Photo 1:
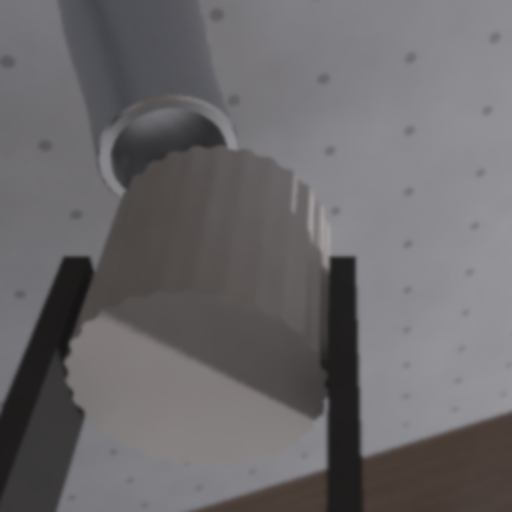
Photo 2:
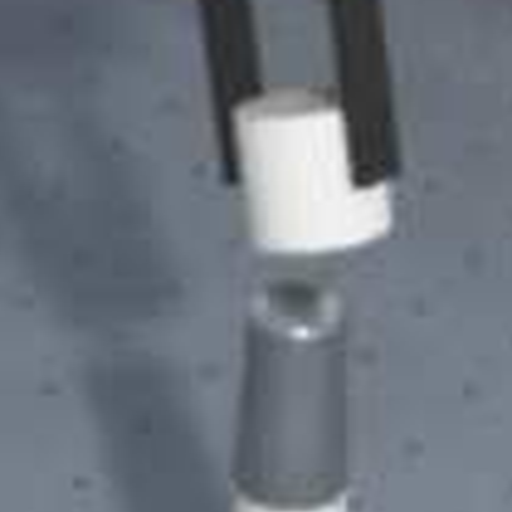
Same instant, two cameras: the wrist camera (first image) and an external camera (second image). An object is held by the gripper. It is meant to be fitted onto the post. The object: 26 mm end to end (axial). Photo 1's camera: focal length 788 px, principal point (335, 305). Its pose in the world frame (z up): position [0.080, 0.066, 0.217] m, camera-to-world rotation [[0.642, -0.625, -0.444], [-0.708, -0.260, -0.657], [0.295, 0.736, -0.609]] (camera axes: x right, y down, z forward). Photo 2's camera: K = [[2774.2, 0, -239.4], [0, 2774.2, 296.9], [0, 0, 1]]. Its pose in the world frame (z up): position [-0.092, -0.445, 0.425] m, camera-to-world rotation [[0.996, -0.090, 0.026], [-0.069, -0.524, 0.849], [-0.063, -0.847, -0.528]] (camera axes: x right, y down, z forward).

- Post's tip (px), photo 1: (170, 158)
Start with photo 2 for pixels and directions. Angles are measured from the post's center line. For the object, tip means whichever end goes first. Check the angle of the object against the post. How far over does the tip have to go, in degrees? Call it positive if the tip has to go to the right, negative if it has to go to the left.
-10°
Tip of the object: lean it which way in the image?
Left
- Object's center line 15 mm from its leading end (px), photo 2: (310, 157)
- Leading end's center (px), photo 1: (224, 238)
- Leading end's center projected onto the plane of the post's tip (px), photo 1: (197, 150)
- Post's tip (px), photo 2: (297, 305)
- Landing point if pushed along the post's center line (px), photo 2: (315, 311)
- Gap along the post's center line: 18.3 mm
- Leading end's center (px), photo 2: (319, 232)
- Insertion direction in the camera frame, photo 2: [0.06, 0.85, 0.53]
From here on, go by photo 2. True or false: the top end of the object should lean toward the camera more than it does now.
True
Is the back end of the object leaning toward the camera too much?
No
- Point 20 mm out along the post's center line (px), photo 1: (196, 255)
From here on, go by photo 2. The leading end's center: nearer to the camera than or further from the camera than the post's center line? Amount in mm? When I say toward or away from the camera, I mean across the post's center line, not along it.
1.9 mm nearer
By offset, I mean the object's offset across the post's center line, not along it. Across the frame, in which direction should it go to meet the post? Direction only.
left
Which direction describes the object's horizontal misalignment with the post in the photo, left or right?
Right
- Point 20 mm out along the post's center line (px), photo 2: (301, 219)
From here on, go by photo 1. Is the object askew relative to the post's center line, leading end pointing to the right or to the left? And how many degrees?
16° right
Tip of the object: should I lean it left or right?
Left.
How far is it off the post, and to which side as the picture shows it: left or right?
4.0 mm to the right
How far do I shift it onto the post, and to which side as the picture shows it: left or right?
4.0 mm to the left
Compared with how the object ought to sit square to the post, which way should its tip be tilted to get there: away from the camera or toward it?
Toward it
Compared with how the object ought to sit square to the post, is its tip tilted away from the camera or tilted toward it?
Away from the camera
